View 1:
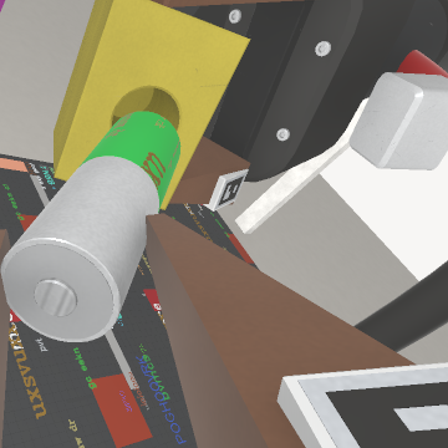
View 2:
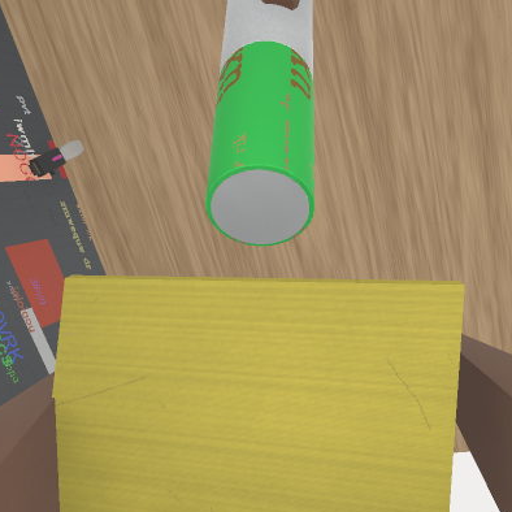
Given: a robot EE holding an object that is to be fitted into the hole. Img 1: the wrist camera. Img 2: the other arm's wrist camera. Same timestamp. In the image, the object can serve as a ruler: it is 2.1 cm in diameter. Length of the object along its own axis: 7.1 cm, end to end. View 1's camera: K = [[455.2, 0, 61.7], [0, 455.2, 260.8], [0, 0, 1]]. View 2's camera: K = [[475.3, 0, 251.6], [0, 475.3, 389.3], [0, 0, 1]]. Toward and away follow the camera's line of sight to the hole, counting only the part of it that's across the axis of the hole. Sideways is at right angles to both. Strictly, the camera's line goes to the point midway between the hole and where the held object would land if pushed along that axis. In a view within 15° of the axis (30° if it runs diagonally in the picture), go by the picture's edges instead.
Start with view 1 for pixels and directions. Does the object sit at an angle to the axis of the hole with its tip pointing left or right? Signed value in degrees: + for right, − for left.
18.1
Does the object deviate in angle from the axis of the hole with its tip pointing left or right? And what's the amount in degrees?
Right, 18.1 degrees
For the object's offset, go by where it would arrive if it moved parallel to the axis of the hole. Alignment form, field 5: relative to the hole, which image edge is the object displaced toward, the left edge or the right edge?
Left edge
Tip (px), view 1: (142, 148)
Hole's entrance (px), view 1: (146, 123)
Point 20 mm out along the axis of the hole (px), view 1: (158, 144)
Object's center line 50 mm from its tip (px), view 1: (92, 234)
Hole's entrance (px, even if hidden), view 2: (258, 307)
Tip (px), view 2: (259, 210)
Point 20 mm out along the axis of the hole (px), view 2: (268, 200)
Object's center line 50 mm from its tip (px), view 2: (267, 47)
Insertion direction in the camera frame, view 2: [-0.09, 1.00, -0.05]
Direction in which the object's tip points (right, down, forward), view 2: [-0.04, 0.92, -0.40]
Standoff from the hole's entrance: 19.6 mm
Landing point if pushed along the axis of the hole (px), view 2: (250, 311)
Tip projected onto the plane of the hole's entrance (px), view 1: (132, 127)
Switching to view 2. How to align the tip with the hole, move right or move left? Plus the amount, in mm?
Right, 1.3 mm
